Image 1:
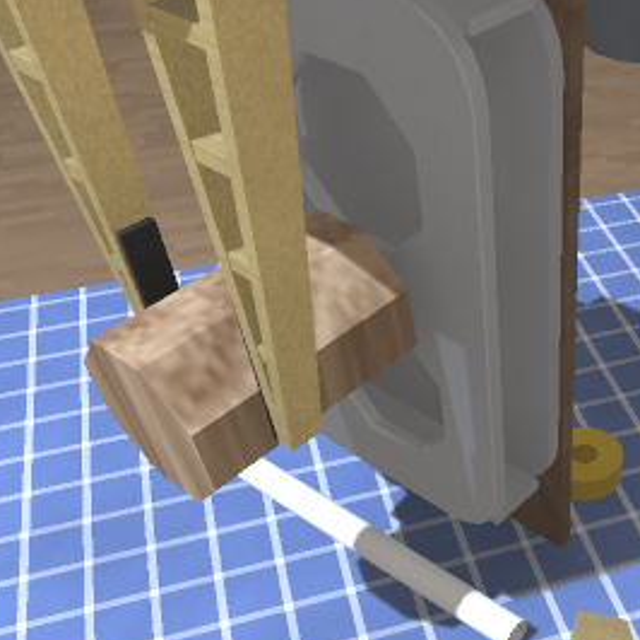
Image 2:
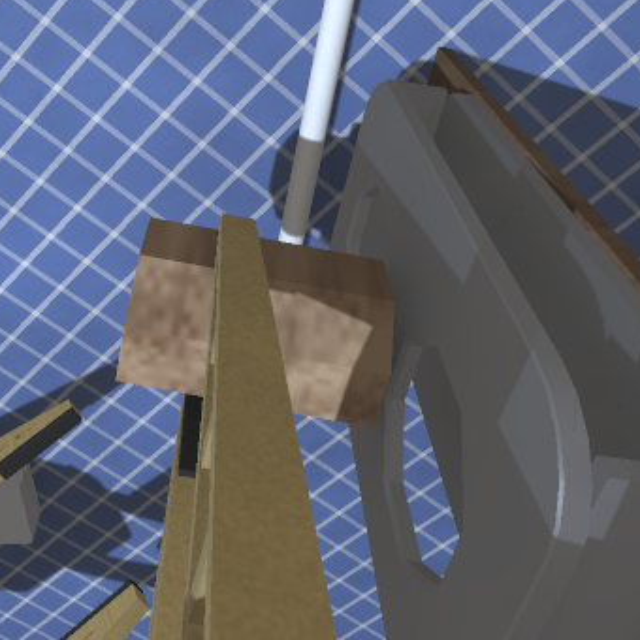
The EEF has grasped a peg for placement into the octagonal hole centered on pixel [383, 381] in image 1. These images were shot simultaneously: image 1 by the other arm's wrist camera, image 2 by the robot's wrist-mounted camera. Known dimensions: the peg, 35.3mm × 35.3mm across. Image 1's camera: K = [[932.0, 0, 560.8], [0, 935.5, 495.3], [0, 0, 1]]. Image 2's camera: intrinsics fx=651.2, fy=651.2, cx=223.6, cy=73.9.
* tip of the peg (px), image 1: x=357, y=289
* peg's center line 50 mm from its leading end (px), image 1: x=173, y=409
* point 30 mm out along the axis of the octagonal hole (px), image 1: x=292, y=446
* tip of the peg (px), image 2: x=369, y=341
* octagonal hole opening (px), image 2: x=364, y=258
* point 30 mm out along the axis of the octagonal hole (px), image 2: x=257, y=243
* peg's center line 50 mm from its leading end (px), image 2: x=159, y=302
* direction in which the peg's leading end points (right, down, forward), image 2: [0.98, 0.18, 0.00]
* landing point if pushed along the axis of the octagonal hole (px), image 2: x=385, y=343
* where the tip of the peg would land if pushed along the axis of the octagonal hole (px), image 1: x=370, y=281
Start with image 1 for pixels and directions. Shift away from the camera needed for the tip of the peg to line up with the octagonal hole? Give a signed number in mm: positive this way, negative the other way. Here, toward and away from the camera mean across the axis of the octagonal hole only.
22
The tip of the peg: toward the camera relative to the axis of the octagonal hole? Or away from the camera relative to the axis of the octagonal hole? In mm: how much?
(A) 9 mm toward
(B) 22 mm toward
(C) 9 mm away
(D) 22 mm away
B
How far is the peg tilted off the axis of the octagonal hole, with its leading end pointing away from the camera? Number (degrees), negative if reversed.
-2.3
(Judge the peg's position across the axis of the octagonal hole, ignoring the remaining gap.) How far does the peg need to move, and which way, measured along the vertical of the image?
21 mm toward the bottom
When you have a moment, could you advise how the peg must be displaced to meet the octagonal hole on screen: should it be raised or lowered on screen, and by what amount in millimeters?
Lowered, 21 mm
